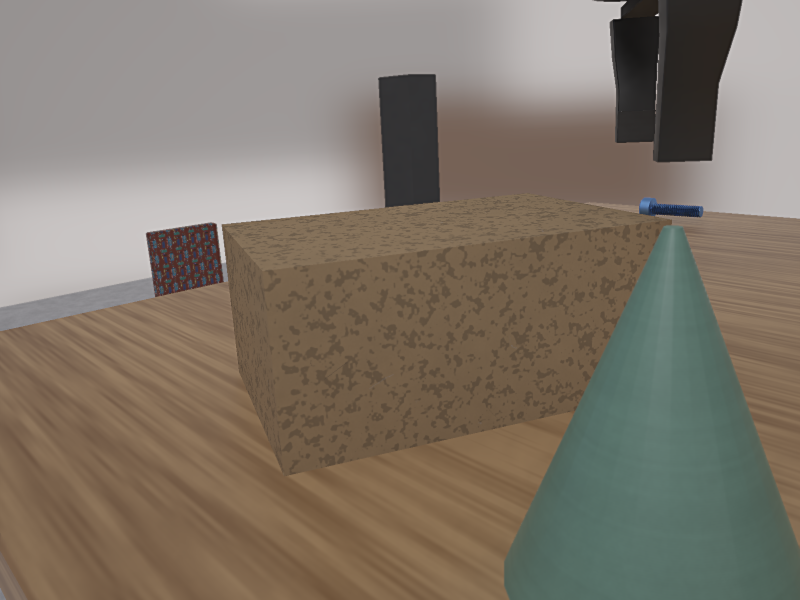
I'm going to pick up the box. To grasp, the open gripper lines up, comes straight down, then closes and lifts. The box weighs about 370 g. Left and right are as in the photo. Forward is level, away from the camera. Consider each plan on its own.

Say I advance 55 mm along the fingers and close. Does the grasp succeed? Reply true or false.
false

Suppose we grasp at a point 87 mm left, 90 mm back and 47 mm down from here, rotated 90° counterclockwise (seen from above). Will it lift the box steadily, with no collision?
No.

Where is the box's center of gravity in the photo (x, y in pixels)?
[432, 304]

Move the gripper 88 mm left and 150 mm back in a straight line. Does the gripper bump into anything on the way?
No.

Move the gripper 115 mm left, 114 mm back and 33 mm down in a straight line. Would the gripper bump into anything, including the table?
Yes

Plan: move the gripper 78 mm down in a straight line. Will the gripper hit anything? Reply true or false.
false
